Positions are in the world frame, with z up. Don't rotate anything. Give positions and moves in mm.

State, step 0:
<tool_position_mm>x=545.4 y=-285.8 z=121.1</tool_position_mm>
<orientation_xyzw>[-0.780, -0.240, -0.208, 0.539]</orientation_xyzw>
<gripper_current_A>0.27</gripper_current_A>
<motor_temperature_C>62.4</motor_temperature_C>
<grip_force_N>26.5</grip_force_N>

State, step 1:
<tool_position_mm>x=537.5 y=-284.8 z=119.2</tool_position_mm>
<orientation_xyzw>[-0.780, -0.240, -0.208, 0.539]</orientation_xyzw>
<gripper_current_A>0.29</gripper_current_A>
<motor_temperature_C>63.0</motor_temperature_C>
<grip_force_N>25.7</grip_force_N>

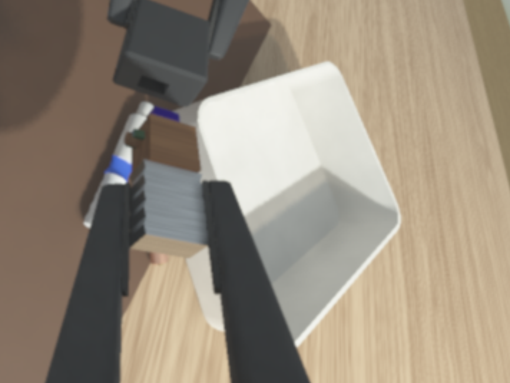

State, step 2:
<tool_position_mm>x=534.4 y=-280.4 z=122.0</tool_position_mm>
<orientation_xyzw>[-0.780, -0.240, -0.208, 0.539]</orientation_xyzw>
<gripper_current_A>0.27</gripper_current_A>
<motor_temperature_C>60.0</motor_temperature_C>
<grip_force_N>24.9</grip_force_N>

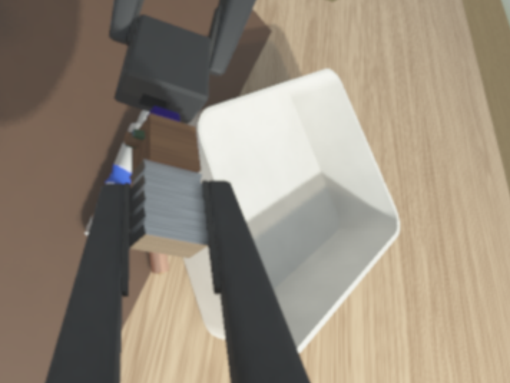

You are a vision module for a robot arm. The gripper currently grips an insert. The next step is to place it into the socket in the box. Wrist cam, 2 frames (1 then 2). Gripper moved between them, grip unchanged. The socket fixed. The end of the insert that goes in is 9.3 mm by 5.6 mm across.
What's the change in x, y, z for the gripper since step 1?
x=-3.1 y=4.4 z=2.8
